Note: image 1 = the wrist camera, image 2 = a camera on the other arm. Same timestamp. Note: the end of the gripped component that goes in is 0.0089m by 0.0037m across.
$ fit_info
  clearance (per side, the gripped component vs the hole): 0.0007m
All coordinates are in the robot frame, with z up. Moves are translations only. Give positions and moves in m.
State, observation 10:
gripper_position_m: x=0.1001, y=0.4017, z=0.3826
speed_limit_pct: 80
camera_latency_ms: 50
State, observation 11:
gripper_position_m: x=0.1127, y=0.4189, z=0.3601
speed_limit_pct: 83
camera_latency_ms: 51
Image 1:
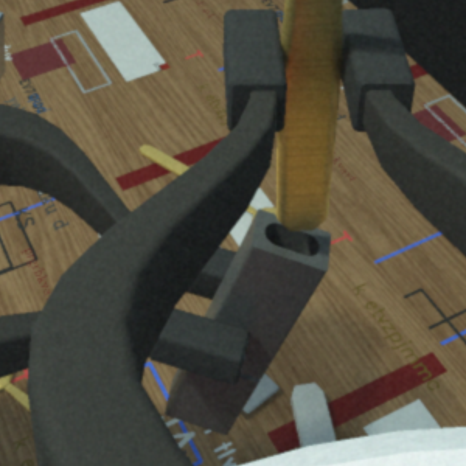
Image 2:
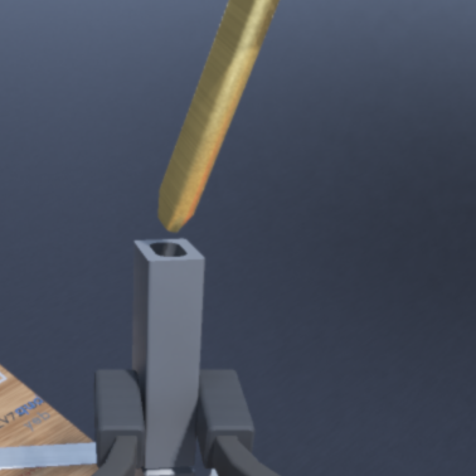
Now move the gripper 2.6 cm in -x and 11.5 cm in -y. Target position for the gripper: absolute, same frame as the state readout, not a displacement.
x=0.0867, y=0.3039, z=0.3601
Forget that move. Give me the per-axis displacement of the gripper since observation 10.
x=0.0126, y=0.0172, z=-0.0225
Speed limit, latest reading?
83%
